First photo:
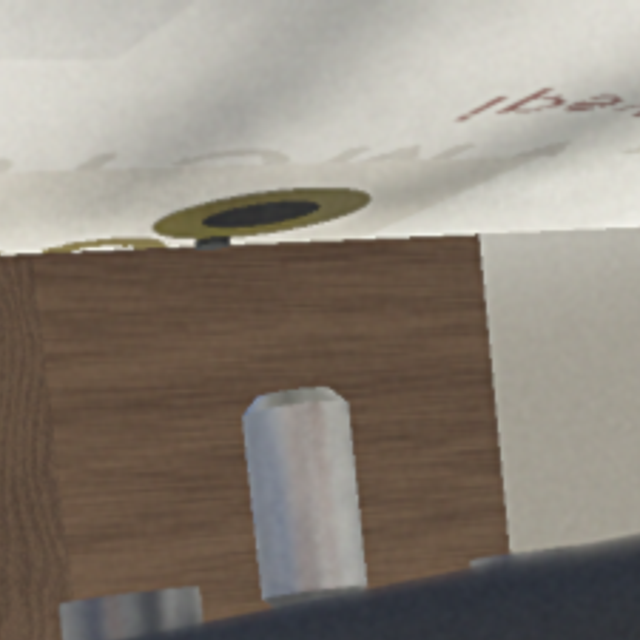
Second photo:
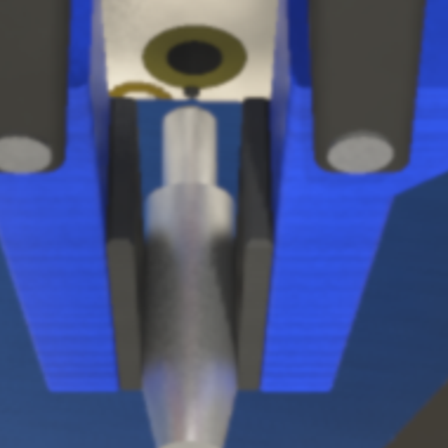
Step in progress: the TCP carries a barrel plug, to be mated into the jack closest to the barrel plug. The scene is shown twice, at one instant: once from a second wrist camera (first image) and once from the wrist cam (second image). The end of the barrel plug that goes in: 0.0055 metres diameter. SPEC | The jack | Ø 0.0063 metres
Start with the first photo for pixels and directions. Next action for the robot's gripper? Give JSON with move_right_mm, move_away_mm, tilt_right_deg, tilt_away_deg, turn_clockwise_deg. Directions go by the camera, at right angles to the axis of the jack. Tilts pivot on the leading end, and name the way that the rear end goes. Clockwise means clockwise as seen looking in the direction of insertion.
{"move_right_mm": -0.6, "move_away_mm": 2.6, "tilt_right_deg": 0, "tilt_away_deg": 0, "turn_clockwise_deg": 0}
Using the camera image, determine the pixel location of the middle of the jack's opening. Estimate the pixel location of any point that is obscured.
(261, 213)
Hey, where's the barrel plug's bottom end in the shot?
(293, 393)
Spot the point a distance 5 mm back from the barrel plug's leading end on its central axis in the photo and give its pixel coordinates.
(303, 491)
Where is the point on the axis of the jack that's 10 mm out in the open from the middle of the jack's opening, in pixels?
(282, 408)
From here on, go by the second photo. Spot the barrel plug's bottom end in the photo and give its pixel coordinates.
(189, 117)
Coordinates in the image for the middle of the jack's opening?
(194, 58)
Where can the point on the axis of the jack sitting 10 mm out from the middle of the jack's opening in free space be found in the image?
(194, 134)
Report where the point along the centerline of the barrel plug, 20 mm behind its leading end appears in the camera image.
(189, 284)
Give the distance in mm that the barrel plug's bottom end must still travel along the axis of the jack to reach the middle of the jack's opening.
9.6 mm
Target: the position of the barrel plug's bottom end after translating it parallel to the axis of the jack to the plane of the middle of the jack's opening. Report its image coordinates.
(189, 43)
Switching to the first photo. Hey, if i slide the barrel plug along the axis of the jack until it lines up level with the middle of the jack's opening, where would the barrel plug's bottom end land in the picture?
(272, 202)
